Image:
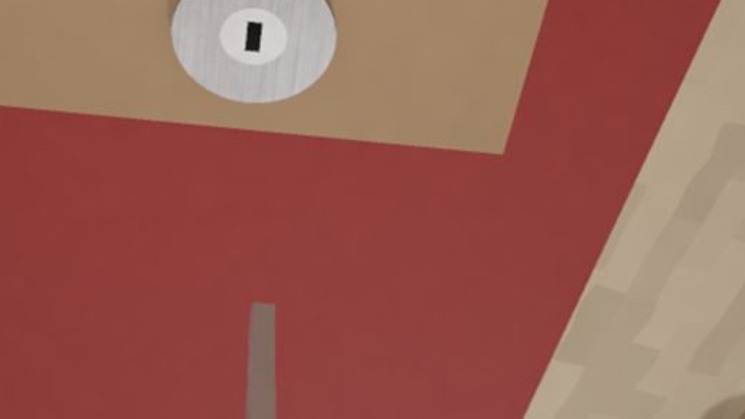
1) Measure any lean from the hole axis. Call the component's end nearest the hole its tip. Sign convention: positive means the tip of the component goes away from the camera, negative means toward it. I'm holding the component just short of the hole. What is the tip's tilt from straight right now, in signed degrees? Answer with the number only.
11
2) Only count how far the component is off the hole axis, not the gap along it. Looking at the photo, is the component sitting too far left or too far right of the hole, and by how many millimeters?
Too far right, 4 mm
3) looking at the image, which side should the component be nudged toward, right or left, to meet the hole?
left
